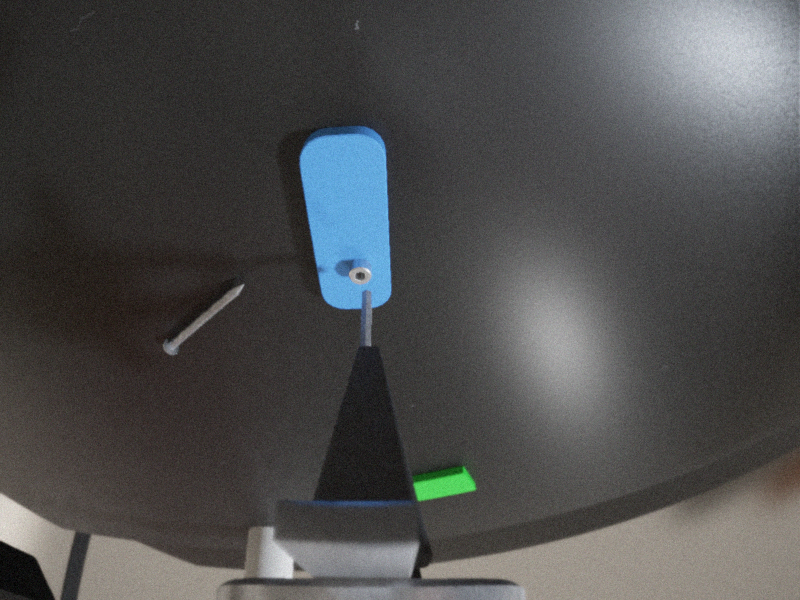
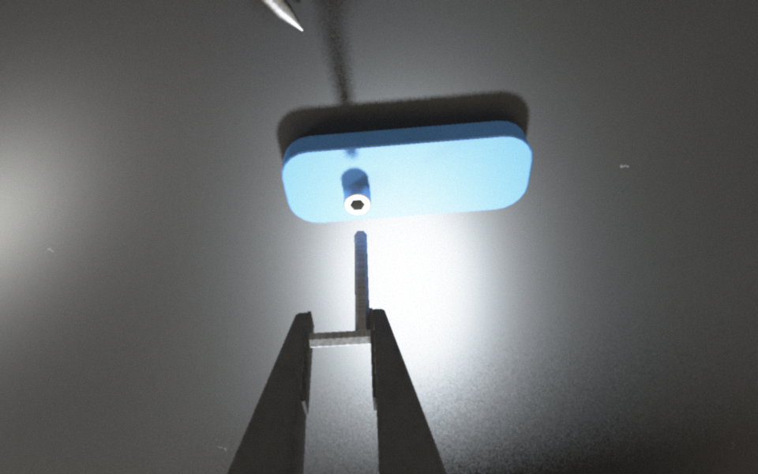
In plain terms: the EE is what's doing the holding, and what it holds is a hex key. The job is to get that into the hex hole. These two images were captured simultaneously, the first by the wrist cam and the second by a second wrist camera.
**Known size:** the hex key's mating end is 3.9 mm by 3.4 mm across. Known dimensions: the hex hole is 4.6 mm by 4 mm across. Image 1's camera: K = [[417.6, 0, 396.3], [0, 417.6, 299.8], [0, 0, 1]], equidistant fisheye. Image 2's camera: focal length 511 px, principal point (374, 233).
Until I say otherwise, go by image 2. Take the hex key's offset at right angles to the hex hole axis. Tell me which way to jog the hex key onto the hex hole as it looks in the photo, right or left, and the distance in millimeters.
Left, 0.8 millimeters
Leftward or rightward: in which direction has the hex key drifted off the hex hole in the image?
Rightward
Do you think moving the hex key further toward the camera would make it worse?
No
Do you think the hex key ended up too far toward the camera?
No
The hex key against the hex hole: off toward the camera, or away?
away
